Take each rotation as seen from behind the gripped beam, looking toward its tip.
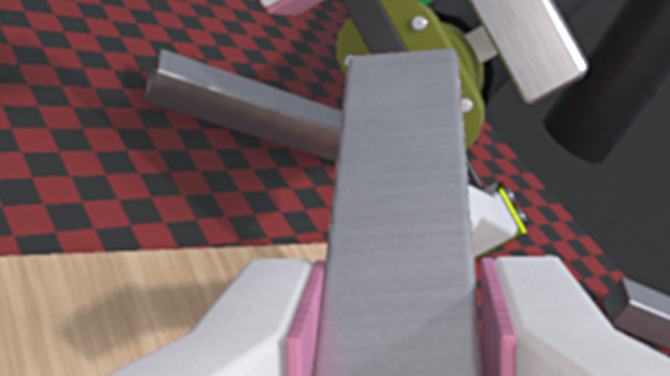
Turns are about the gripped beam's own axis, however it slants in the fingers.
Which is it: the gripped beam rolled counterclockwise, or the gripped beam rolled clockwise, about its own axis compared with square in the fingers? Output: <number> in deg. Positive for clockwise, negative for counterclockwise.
-5
